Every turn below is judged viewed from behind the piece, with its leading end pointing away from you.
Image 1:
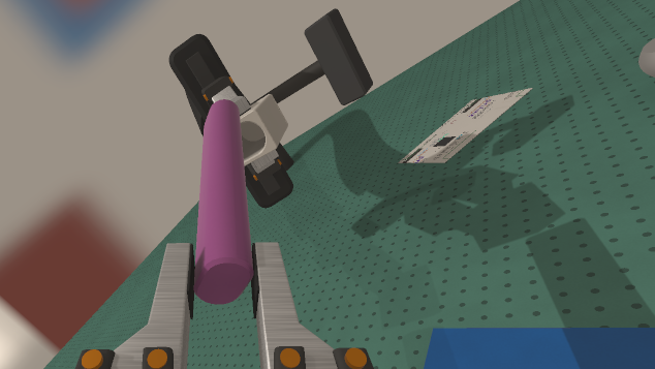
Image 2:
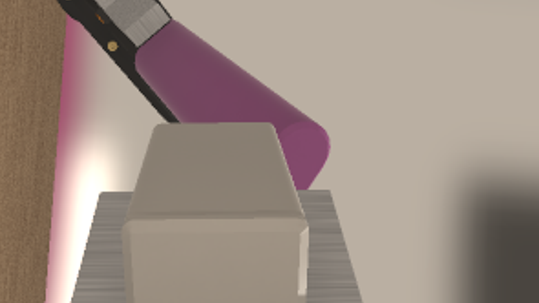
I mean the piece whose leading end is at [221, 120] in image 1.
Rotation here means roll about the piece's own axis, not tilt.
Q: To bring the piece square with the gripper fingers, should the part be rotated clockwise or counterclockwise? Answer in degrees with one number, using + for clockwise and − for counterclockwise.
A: -20

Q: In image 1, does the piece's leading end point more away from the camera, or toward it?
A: away

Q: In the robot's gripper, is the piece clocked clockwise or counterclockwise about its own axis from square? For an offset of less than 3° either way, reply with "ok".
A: clockwise
